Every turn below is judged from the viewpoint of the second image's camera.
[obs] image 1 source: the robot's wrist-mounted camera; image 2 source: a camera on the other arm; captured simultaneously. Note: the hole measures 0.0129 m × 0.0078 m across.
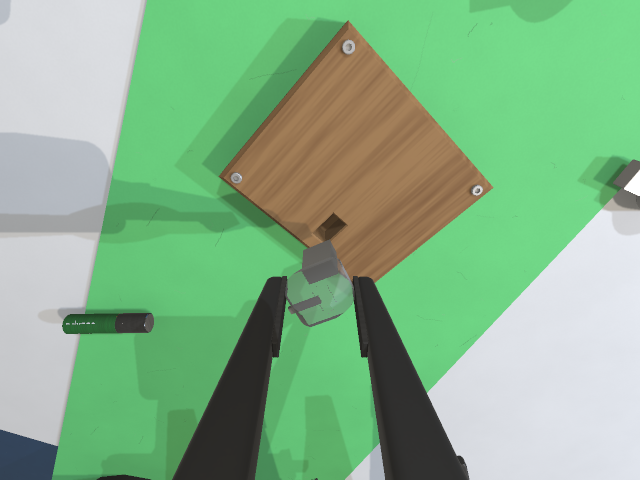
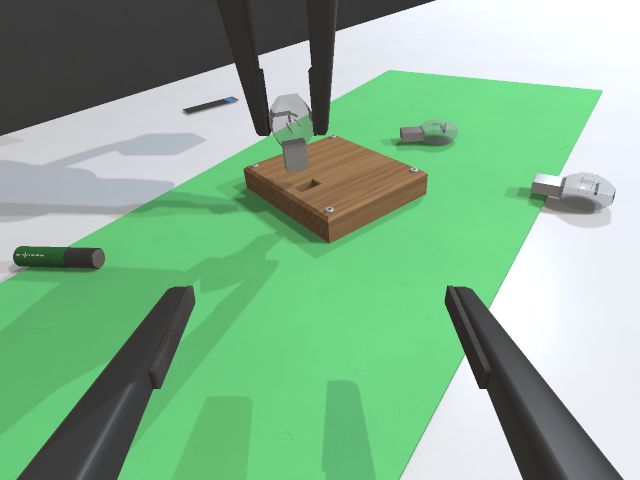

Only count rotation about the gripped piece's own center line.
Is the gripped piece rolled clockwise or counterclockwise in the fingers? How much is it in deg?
Counterclockwise, 25.0°
